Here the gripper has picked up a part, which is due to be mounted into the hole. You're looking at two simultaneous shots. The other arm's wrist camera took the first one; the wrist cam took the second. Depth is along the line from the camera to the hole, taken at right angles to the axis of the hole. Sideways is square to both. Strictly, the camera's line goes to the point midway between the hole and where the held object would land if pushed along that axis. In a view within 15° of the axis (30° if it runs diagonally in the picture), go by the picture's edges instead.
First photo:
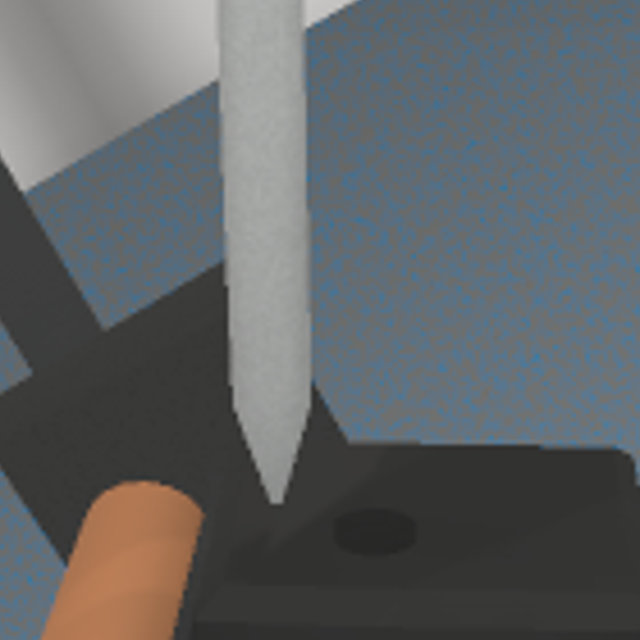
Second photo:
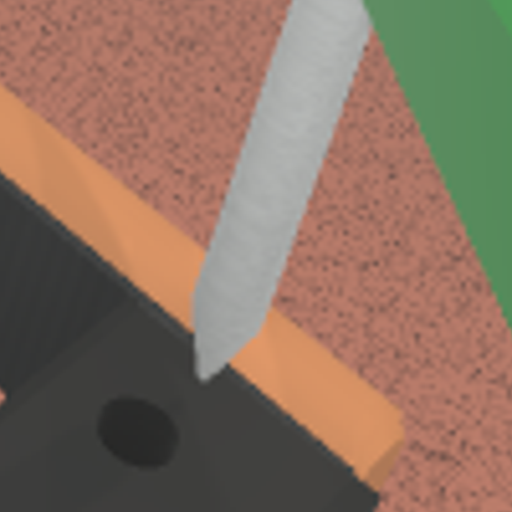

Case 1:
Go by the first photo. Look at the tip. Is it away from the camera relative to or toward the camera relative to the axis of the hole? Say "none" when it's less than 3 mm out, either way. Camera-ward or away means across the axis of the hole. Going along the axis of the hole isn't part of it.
none

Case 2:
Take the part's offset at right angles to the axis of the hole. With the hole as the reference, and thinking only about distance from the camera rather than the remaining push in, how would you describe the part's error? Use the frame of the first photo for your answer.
Further from the camera than the target

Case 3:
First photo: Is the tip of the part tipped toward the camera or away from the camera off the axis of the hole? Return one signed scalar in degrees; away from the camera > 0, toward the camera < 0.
0

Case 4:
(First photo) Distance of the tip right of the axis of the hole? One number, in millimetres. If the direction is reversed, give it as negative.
-6.0

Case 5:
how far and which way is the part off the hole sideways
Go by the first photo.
6.0 mm left
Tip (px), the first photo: [276, 501]
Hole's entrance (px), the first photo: [374, 531]
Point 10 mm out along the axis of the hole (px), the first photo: [375, 387]
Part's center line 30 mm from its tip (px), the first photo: [261, 27]
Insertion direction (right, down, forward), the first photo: [-0.02, 0.93, 0.37]
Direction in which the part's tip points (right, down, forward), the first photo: [-0.01, 0.93, 0.37]
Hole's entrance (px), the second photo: [137, 432]
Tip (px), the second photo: [203, 376]
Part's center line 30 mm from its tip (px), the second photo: [310, 75]
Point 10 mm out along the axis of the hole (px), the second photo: [167, 340]
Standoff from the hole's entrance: 1.6 mm
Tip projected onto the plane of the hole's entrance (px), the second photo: [198, 391]
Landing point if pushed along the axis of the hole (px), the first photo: [276, 523]

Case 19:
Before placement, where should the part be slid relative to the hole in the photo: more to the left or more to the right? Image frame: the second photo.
It should be slid more to the left.
